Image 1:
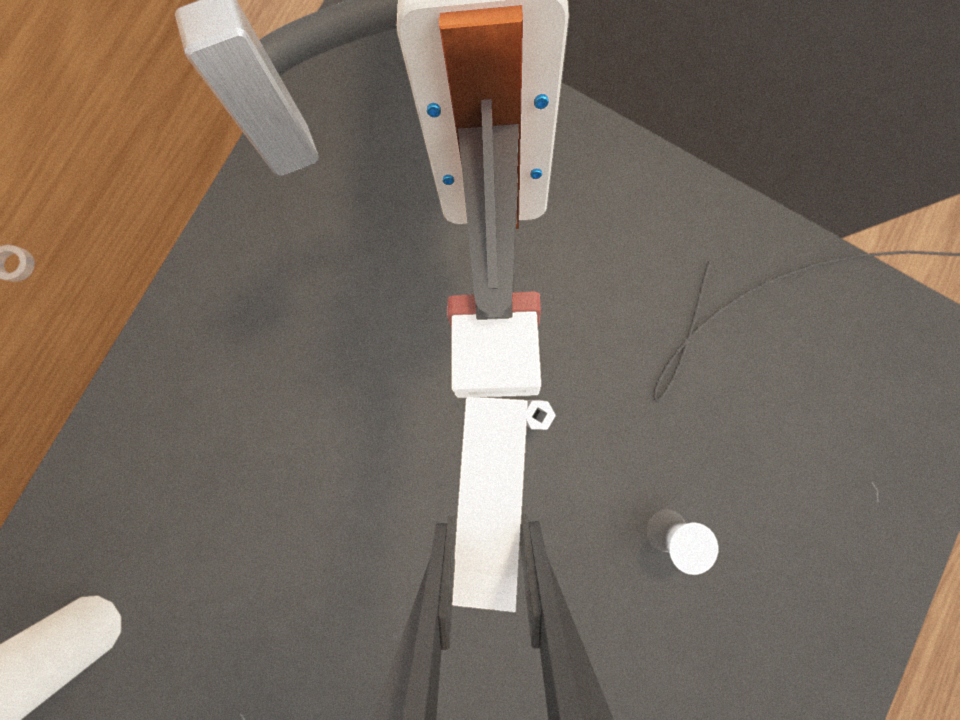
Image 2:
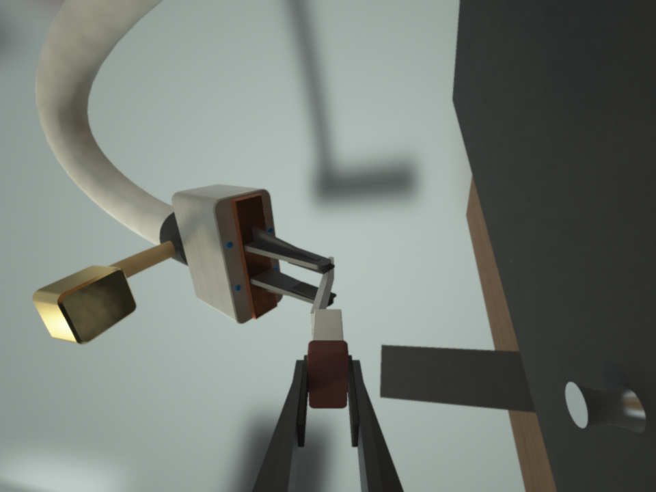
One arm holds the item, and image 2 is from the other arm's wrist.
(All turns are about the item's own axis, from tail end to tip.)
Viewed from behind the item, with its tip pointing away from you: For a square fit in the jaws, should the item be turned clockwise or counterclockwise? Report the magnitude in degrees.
Clockwise, 4°
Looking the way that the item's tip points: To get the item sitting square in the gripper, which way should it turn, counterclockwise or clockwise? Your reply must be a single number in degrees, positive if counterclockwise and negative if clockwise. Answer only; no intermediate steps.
-4
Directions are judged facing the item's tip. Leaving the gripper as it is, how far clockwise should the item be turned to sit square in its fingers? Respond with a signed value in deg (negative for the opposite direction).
-4
